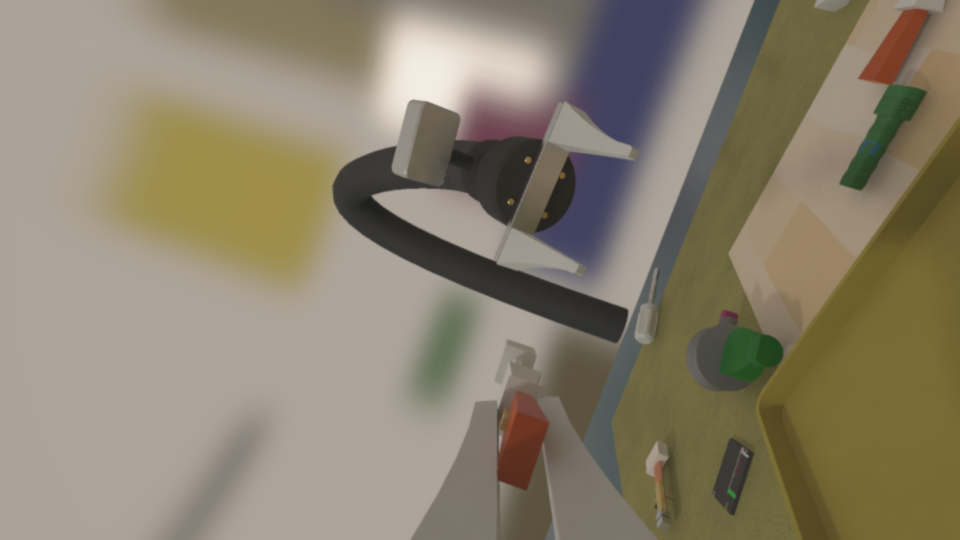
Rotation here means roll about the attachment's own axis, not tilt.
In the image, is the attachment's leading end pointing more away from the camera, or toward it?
away
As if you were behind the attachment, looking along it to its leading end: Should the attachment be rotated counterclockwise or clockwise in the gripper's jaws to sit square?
counterclockwise
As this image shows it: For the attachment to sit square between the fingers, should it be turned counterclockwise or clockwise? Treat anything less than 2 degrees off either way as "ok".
counterclockwise
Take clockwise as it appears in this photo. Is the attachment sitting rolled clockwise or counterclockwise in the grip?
clockwise
